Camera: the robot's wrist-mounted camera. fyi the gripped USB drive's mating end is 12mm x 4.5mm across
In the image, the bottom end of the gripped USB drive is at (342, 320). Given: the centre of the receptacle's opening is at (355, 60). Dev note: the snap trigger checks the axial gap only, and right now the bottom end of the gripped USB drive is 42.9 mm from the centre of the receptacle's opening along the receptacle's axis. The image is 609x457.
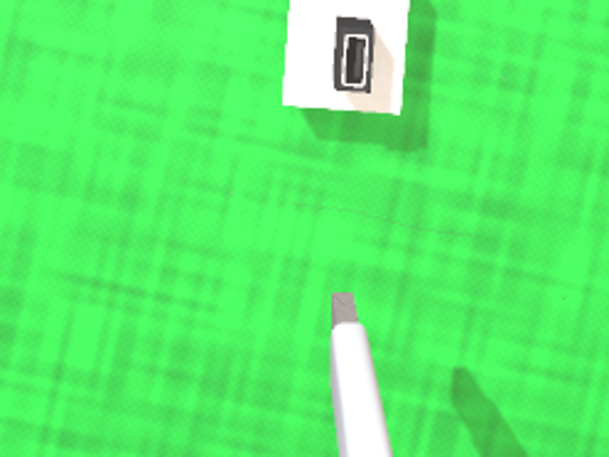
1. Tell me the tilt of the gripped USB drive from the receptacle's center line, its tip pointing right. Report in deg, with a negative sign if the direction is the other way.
-2
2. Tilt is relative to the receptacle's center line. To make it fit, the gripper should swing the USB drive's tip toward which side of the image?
Right
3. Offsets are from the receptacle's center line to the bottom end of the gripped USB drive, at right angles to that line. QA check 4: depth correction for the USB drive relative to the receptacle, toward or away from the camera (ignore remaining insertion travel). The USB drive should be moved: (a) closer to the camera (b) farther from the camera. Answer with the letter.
a
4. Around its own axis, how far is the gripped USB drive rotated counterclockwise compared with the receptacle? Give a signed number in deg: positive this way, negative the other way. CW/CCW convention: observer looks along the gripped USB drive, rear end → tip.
+4
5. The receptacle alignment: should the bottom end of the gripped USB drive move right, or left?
Right
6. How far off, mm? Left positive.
12.8 mm
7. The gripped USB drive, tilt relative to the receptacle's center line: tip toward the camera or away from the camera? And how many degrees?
Toward, 1 deg
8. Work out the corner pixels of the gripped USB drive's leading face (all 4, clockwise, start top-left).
(331, 291), (353, 291), (352, 348), (331, 348)
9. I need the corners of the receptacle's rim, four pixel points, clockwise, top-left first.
(347, 36), (365, 38), (362, 84), (344, 82)
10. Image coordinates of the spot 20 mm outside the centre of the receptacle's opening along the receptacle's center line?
(361, 82)
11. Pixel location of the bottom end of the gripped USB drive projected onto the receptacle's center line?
(370, 113)
